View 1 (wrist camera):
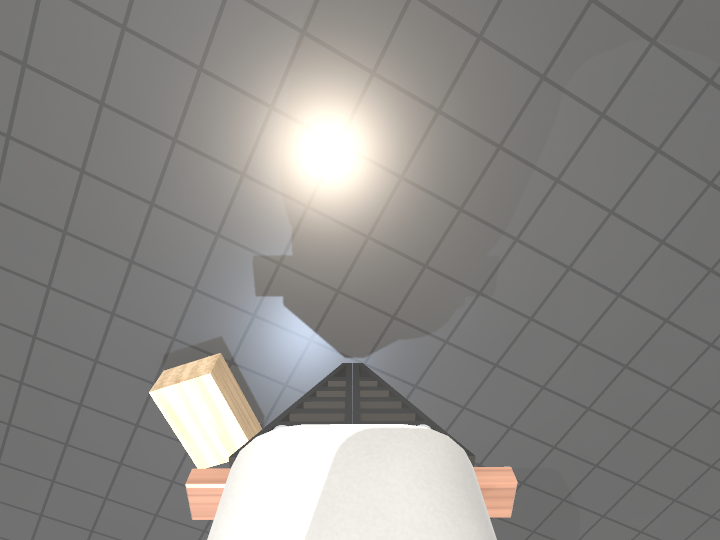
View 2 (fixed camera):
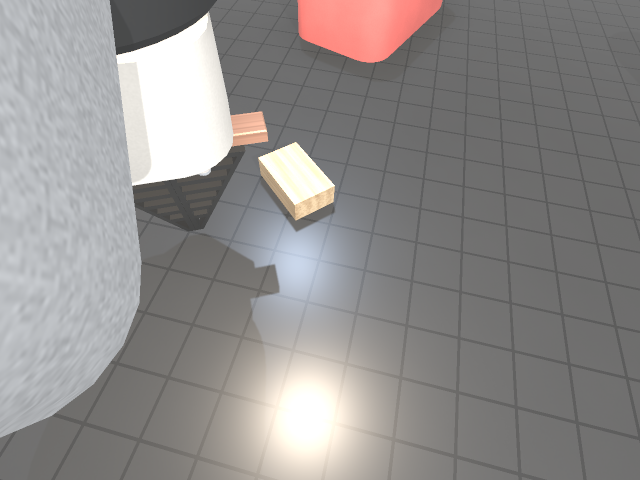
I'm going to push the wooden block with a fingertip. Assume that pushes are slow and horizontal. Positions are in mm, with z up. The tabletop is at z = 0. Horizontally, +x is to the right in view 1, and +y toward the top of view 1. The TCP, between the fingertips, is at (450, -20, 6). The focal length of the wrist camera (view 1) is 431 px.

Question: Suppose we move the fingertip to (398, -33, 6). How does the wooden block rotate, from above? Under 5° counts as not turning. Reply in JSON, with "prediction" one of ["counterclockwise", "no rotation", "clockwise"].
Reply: {"prediction": "counterclockwise"}
